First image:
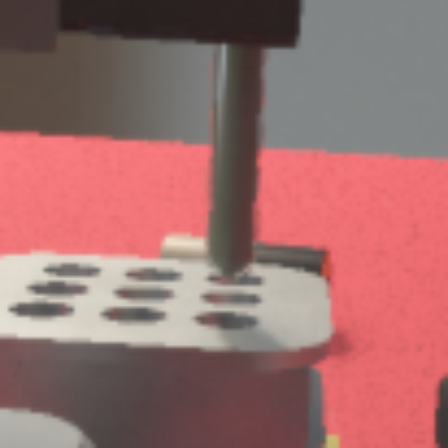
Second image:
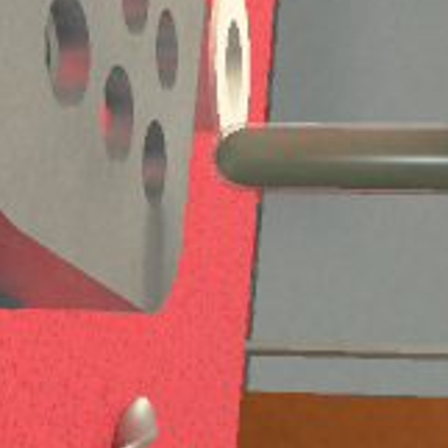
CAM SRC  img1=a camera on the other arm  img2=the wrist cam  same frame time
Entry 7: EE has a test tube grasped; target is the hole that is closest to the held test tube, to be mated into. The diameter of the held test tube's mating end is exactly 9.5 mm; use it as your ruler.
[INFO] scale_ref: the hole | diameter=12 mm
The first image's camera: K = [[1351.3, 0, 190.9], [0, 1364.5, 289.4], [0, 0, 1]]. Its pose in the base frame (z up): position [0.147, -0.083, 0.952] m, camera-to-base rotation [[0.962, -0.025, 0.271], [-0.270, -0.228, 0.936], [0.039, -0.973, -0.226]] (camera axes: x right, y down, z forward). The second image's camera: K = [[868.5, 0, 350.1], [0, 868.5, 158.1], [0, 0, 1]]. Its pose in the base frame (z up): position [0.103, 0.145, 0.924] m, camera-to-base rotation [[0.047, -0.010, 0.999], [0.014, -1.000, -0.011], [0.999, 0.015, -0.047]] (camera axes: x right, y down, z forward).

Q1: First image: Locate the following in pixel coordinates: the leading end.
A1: (229, 278)

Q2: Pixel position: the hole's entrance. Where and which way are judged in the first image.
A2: (226, 320)

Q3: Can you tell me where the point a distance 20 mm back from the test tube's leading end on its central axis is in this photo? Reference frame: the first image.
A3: (234, 166)

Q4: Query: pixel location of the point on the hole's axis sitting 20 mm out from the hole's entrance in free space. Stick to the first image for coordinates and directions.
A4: (231, 209)

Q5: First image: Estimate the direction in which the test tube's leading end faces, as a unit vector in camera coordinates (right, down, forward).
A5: [-0.04, 0.97, 0.22]

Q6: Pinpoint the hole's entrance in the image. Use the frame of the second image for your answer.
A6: (155, 163)

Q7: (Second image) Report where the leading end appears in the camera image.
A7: (210, 156)

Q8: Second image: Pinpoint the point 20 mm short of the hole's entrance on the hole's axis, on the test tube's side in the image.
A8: (302, 166)

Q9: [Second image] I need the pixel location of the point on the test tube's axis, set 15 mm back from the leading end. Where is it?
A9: (321, 158)

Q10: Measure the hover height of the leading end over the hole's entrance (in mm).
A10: 7.5

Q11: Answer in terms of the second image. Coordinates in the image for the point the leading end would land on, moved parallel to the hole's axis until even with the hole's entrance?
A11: (156, 156)

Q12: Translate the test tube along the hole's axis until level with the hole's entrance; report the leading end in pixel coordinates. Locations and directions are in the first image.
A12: (227, 318)

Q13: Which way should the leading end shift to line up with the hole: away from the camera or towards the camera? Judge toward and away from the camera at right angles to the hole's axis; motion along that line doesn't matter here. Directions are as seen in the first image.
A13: towards

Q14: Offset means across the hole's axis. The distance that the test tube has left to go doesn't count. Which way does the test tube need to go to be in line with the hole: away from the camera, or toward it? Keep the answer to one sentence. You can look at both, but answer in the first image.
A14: It needs to go toward the camera.
